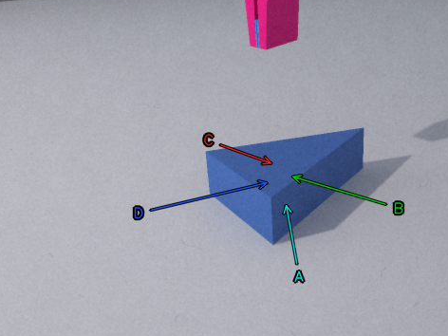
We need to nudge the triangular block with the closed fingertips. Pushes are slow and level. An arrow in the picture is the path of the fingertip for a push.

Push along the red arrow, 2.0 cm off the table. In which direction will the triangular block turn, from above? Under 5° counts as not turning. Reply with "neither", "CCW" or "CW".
CCW
